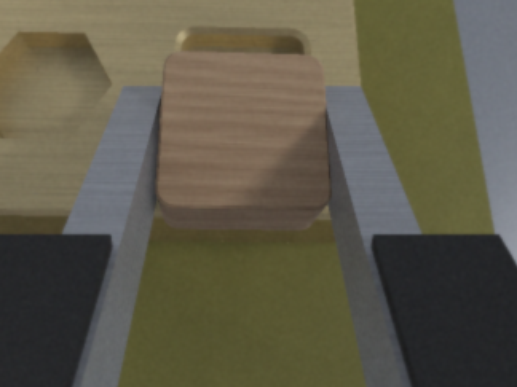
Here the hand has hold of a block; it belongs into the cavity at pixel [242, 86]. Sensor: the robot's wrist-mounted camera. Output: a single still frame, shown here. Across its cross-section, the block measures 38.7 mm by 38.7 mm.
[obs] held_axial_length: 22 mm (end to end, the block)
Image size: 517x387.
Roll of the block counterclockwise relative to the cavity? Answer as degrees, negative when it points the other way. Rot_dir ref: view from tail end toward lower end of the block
0
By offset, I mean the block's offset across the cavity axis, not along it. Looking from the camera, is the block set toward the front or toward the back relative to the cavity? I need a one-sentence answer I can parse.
It is set toward the front.
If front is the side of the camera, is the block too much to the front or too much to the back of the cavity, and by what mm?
Too much to the front, 27.4 mm.
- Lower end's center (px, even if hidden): (239, 157)
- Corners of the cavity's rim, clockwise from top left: (181, 30), (304, 33), (309, 148), (174, 146)
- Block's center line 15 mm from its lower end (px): (242, 136)
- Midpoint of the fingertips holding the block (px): (241, 115)
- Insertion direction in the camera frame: [-0.03, 0.40, 0.91]
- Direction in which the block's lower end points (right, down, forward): [-0.06, 0.40, 0.91]
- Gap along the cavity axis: 13.0 mm
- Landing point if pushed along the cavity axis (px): (238, 172)
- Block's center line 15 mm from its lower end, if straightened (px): (240, 136)
